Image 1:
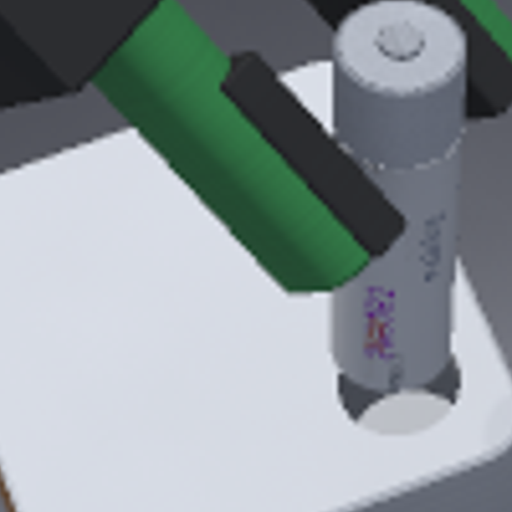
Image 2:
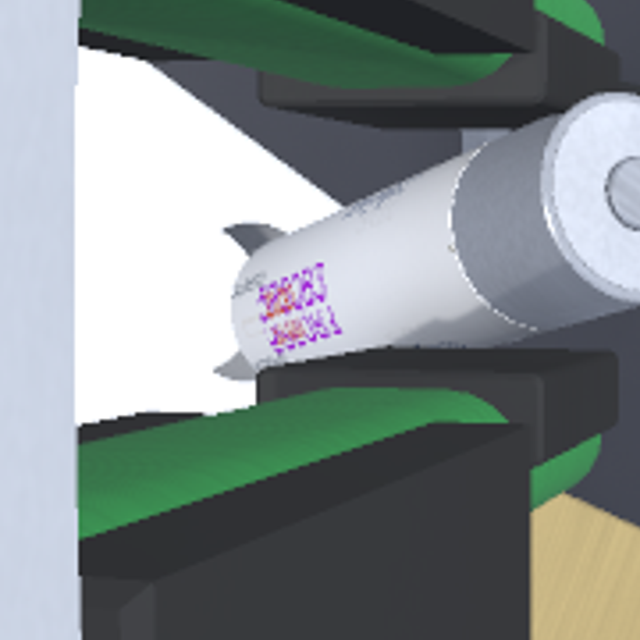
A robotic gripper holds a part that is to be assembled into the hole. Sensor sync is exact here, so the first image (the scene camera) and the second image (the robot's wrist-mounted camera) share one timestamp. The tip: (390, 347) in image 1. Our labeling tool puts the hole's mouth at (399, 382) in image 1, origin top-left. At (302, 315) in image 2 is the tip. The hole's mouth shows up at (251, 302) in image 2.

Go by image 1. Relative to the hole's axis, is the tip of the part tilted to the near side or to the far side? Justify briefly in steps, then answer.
If it were straight, the part would be seen about 32° from end-on
It's seen about 40° from end-on
Its tail end leans 40 - 32 = 8° to the far side, so its tip points to the near side
So: Near side
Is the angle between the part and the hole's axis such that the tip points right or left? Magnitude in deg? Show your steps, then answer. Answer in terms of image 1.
Tip at (390, 347)
50 mm back along its center line: (398, 120)
If it were straight, that would be at (354, 161)
The difference has a component of 50.8 px right
At about 7.13 px/mm, that's 50.8 / 7.13 = 7.1 mm
Its tail end leans asin(7.1 / 50) = 8° that way, so its tip points left
So: 8 degrees left
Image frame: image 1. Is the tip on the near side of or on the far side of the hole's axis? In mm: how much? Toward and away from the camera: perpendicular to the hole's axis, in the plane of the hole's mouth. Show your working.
Image 1: tip at (390, 347), hole at (399, 382)
Image 2: tip at (302, 315), hole at (251, 302)
Let g be the gap along the axis, d the offset away from image 1's camera, and s the offset to the right in image 1
s ≈ -0.2 mm
In image 1 it looks 5.5 mm out along the axis: 0.52 g + 0.86 d = 5.5
In image 2 it looks 6.0 mm out along the axis: 0.4 g - 0.71 d + 0.58 s = 6.0
Solving: g = 12.9 mm, d = -1.4 mm
So: 1.4 mm to the near side
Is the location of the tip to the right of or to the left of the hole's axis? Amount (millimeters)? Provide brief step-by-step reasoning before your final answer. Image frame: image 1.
Tip at (390, 347), hole at (399, 382)
Gap along the axis ≈ 12.7 mm
Pushed straight in, it lands at (398, 389)
Its miss has a component of 1.5 px left
Scale that way ≈ 6.47 px/mm
Offset = 1.5 / 6.47 = 0.2 mm
So: 0.2 mm left
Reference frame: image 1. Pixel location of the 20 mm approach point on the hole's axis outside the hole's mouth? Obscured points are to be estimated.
(385, 314)
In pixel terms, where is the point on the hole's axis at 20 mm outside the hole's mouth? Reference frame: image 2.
(324, 307)
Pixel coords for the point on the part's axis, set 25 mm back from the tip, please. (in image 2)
(407, 277)
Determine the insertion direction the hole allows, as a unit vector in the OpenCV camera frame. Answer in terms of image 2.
[-0.58, 0.00, 0.81]
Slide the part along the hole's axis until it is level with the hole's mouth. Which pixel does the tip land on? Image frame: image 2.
(257, 311)
